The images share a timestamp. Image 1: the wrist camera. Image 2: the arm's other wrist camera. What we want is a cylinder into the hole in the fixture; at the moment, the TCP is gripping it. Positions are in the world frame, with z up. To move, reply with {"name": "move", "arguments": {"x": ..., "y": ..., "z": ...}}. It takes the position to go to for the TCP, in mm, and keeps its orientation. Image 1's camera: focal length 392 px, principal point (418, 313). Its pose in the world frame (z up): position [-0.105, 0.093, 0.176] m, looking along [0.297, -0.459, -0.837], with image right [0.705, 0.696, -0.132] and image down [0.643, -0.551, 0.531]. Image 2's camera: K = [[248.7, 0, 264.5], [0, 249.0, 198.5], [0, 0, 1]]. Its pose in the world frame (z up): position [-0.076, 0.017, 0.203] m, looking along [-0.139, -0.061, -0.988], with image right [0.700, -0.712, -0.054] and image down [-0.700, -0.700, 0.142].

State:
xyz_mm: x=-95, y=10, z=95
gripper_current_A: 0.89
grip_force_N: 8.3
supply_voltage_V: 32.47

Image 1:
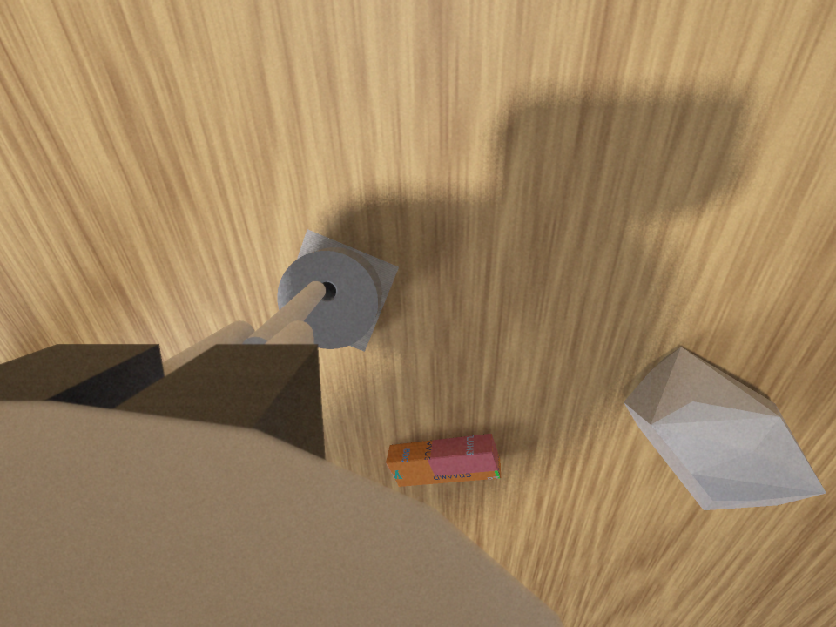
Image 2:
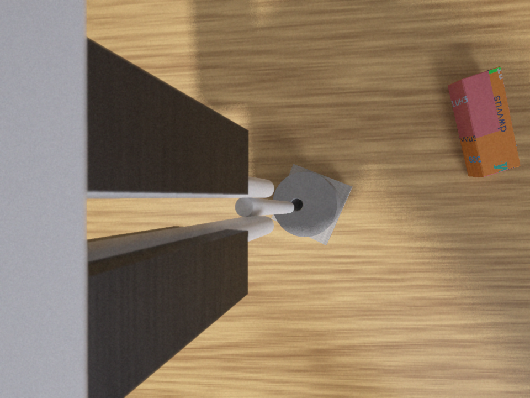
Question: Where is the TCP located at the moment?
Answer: x=-95, y=10, z=95
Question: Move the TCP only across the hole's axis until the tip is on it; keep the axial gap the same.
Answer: {"name": "move", "arguments": {"x": -92, "y": 9, "z": 96}}
